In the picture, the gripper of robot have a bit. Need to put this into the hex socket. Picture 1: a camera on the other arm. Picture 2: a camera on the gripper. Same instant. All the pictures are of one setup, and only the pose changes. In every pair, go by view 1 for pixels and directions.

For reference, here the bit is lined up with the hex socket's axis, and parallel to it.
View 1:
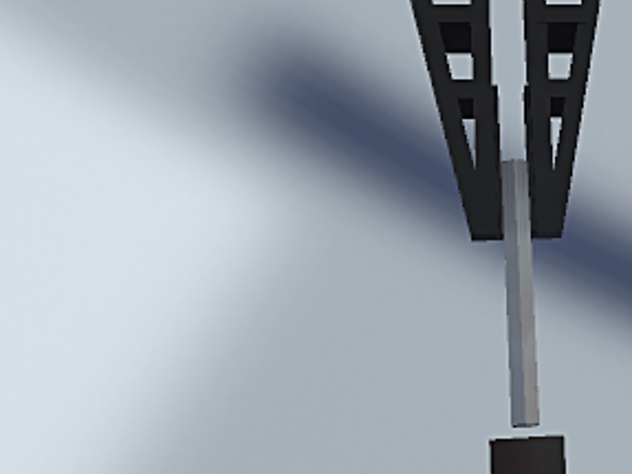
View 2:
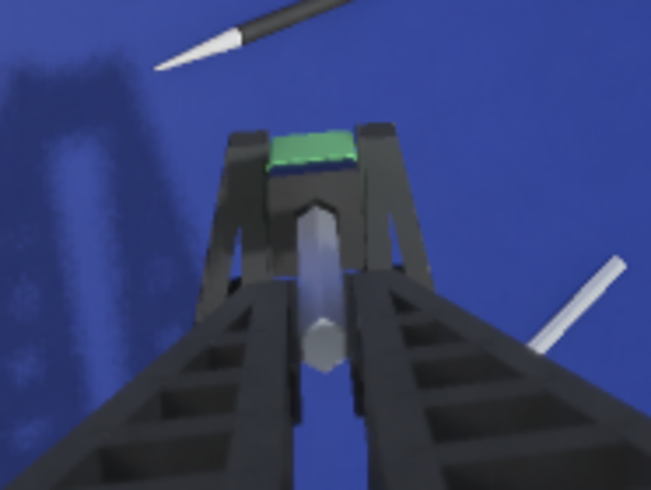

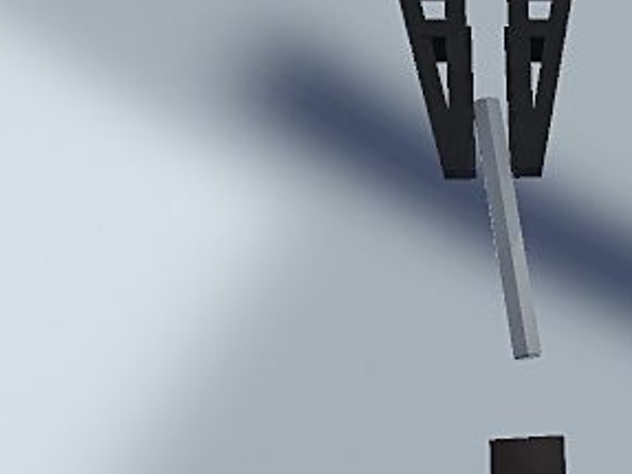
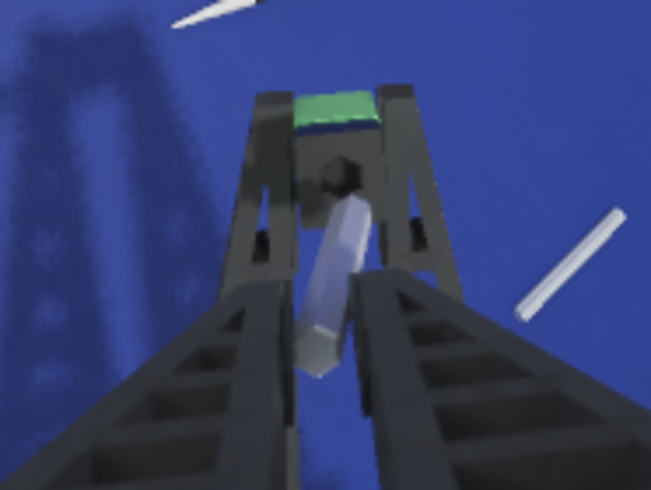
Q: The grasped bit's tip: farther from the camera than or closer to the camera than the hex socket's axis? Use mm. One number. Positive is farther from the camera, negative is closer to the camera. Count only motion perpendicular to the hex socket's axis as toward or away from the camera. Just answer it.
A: -1.2
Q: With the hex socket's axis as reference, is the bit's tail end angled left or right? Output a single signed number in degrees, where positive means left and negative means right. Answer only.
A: +7
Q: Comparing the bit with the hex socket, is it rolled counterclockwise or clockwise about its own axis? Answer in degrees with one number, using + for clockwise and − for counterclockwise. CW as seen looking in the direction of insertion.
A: -1
